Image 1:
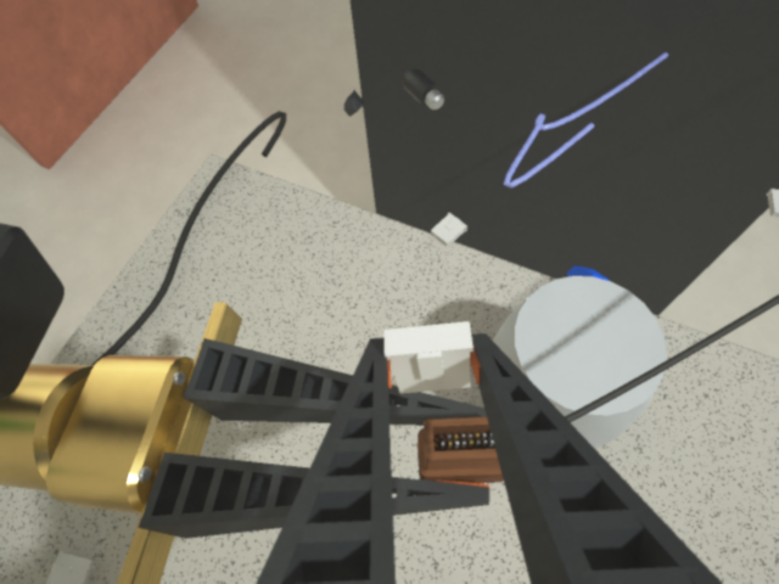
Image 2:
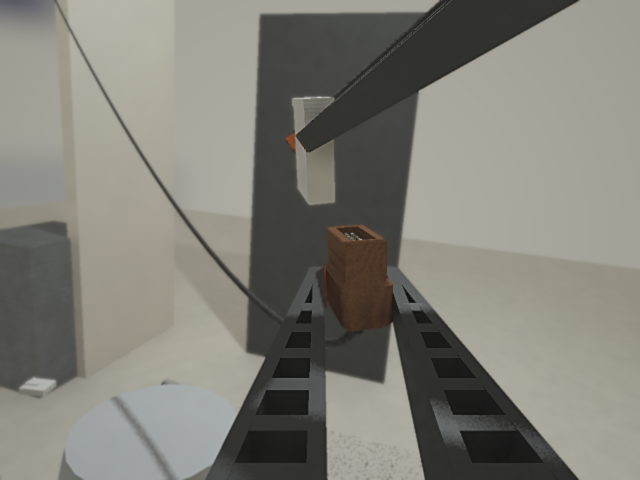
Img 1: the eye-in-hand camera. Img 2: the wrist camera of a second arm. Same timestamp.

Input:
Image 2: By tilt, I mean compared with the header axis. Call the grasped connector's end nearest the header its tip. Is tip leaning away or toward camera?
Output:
away
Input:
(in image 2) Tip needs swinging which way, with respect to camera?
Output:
Toward the camera.
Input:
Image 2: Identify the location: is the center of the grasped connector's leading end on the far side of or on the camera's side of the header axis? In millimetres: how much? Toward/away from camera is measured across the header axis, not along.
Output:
camera's side, 11 mm
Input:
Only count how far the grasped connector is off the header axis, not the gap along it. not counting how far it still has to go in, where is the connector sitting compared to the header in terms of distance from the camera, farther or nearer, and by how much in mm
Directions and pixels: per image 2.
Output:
nearer, 11 mm
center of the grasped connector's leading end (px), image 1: (434, 379)
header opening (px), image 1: (468, 437)
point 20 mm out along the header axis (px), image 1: (476, 412)
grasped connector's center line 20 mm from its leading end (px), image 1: (428, 346)
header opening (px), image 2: (354, 232)
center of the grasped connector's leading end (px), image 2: (315, 195)
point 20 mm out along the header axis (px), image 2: (352, 162)
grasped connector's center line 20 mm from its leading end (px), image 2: (312, 115)
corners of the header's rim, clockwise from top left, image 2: (335, 227), (357, 226), (376, 238), (350, 240)
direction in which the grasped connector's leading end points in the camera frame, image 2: [0.03, 0.95, 0.32]
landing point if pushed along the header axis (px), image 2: (317, 242)
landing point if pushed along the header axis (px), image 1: (432, 396)
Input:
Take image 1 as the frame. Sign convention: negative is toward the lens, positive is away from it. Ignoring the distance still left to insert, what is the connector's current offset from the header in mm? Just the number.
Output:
9
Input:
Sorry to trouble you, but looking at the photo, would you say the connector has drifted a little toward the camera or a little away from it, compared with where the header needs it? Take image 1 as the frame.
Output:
away
